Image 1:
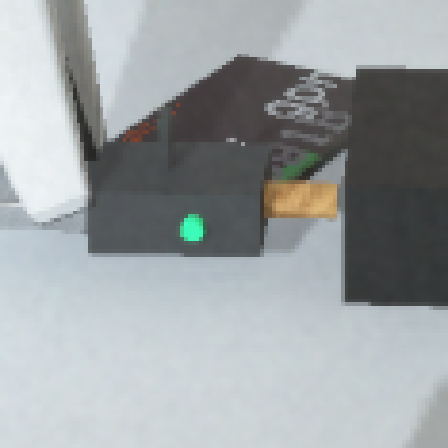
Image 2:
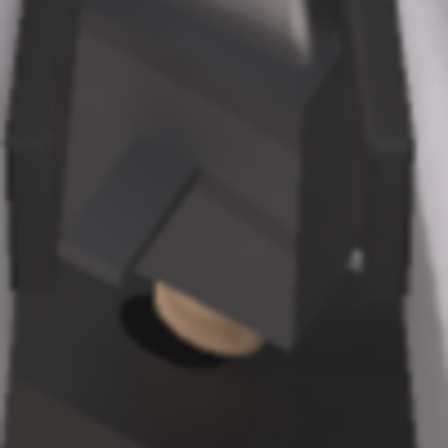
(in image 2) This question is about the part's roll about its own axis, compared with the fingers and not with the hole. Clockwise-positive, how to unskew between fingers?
-30.3°

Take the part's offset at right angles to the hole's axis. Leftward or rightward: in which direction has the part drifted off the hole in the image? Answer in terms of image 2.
Rightward

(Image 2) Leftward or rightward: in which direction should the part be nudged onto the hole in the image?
Leftward

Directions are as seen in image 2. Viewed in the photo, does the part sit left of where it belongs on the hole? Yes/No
No
